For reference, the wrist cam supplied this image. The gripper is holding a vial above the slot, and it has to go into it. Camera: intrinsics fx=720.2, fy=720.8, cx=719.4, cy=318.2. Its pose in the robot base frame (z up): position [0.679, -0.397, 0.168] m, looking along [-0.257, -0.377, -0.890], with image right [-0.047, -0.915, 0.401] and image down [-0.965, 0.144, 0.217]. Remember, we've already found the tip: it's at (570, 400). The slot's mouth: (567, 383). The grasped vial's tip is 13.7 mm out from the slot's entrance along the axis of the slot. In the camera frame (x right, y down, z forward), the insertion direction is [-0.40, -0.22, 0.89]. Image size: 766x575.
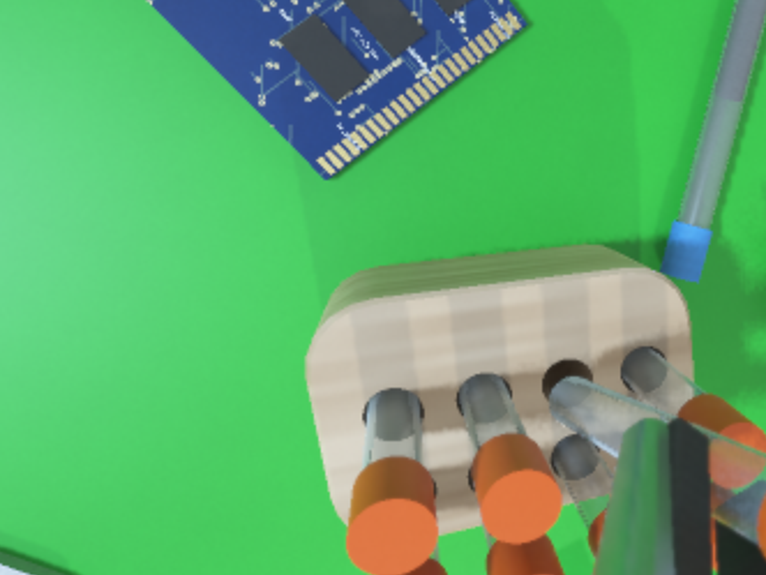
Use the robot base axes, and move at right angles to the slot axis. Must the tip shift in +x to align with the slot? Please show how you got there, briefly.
Move right ≈ 2.4 mm, along [-0.05, -1.00, 0.00]
Move down in the image ≈ 1.7 mm, along [-1.00, 0.05, 0.00]
x: 2.4 × -0.05 + 1.7 × -1.0 = -1.8 mm
So: No
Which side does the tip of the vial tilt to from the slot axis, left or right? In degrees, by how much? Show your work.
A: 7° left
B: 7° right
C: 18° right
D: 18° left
Tip at (570, 400)
50 mm back along its center line: (716, 474)
If it were straight, that would be at (669, 544)
The difference has a component of 52.0 px right
At about 8.56 px/mm, that's 52.0 / 8.56 = 6.1 mm
Its back end leans asin(6.1 / 50) = 7° that way, so its tip points left
So: A
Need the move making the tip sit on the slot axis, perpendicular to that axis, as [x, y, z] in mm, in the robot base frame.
[-1.8, -2.3, 0.0]
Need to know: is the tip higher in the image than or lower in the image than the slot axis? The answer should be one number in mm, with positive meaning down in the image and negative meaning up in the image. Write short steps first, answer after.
Tip at (570, 400), slot at (567, 383)
Gap along the axis ≈ 13.7 mm
Pushed straight in, it lands at (555, 376)
Its miss has a component of 8.3 px up in the image
Scale that way ≈ 5.03 px/mm
Offset = 8.3 / 5.03 = 1.7 mm
So: -1.7
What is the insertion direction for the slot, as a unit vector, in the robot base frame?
[0.00, 0.00, -1.00]
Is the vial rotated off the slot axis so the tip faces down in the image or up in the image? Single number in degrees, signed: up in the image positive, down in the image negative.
-8
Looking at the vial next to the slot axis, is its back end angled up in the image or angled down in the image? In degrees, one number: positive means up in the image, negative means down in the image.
8
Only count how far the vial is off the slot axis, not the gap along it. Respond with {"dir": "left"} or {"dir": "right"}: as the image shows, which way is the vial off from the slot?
{"dir": "left"}
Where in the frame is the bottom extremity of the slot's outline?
(569, 407)
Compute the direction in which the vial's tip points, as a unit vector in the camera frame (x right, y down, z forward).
[-0.51, -0.07, 0.86]
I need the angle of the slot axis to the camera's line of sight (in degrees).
21°
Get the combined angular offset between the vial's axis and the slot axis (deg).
11°
